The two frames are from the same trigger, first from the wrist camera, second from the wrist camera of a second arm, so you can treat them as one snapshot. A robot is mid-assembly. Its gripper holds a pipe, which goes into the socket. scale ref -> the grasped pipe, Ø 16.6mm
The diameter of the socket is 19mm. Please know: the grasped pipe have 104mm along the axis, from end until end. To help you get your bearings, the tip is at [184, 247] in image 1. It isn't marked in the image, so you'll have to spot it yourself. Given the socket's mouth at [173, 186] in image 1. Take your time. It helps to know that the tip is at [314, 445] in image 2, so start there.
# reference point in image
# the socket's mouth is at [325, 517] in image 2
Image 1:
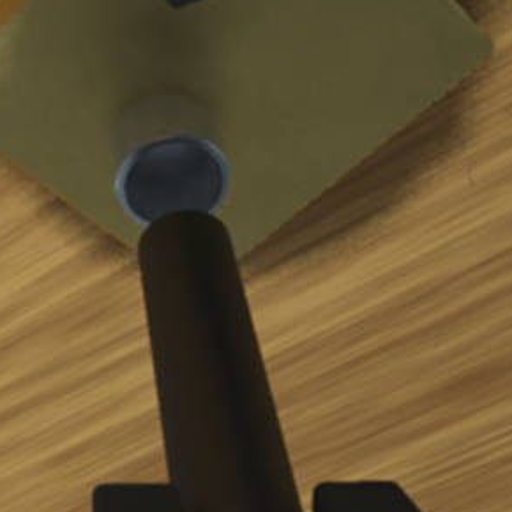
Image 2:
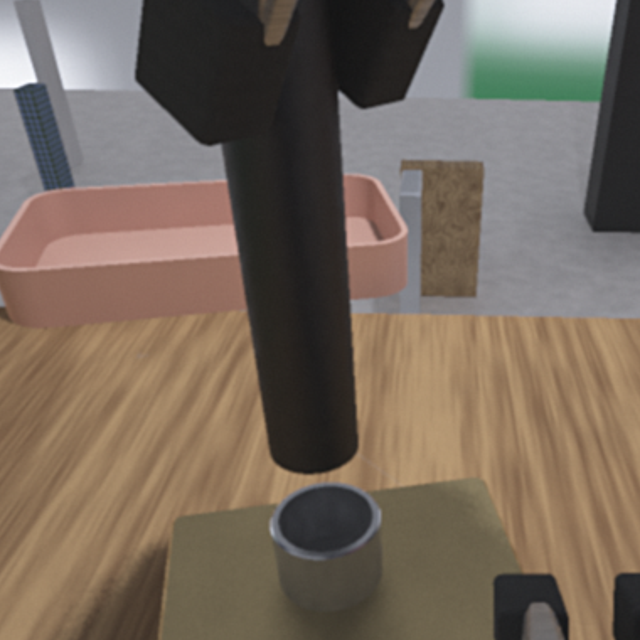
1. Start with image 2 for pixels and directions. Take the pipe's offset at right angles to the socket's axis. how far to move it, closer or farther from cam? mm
closer, 0.9 mm
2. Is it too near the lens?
No
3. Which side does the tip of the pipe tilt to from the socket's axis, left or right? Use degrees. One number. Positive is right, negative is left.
0
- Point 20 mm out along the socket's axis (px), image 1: [186, 250]
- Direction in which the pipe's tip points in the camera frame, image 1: [0.00, -0.63, 0.77]
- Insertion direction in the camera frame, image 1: [0.00, -0.63, 0.77]
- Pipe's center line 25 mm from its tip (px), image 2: [301, 327]
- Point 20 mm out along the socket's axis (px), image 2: [318, 439]
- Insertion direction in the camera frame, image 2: [-0.02, 0.80, 0.60]
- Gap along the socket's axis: 17.8 mm
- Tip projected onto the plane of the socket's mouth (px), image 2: [321, 514]
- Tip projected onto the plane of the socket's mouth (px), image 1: [172, 191]
